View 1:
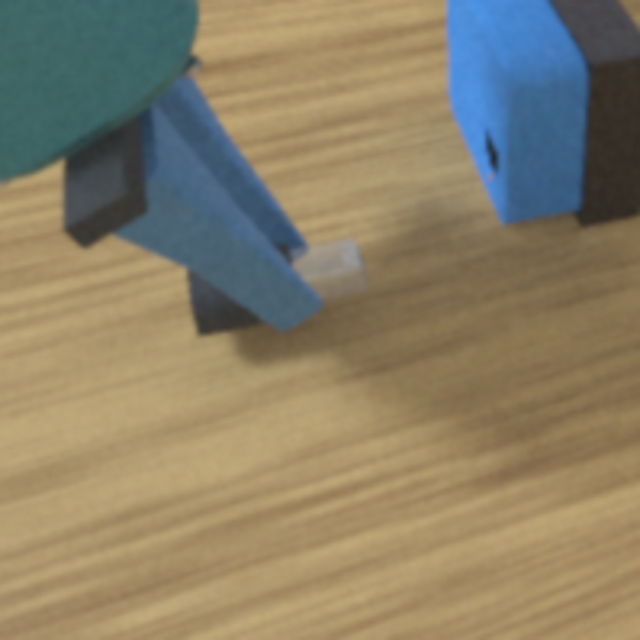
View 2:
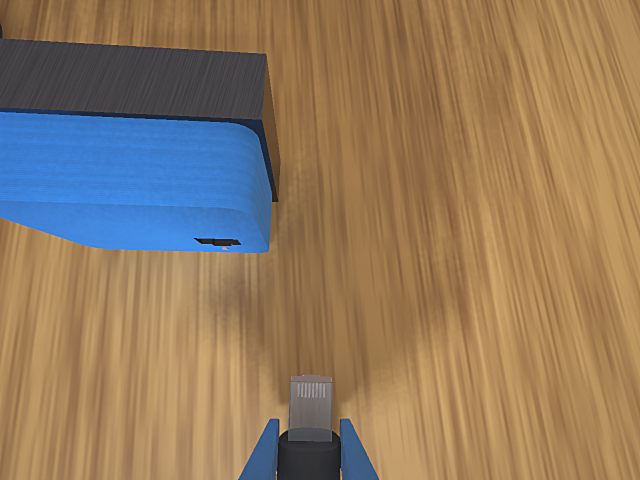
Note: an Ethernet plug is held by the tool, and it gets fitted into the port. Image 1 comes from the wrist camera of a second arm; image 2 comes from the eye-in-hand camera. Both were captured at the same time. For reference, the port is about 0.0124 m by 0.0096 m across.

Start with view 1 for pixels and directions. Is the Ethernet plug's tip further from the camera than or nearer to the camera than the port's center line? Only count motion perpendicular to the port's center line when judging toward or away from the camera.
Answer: nearer
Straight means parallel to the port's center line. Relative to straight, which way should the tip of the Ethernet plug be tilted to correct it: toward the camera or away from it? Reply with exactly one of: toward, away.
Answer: away
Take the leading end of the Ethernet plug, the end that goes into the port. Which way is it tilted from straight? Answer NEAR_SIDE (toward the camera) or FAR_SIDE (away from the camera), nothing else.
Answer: NEAR_SIDE
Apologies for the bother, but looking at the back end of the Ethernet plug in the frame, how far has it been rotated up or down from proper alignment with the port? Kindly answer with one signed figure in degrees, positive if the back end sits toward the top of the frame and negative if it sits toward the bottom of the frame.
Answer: -2°
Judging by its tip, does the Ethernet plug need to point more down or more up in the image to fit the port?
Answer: down
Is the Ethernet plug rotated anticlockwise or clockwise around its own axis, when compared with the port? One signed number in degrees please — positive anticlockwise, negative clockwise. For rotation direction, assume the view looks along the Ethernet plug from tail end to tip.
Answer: 2
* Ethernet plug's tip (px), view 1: (361, 263)
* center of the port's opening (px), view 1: (491, 150)
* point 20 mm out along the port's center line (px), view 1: (413, 163)
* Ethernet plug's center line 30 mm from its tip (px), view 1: (224, 294)
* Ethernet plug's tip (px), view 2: (311, 378)
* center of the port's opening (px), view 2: (218, 241)
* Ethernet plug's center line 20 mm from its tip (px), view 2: (309, 457)
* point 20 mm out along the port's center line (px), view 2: (212, 310)
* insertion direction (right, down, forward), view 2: [0.02, -0.97, 0.24]
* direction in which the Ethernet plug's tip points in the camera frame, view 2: [0.03, -0.98, 0.19]
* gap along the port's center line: 3.84 cm
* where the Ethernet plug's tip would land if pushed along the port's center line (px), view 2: (314, 246)
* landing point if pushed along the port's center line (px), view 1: (523, 230)
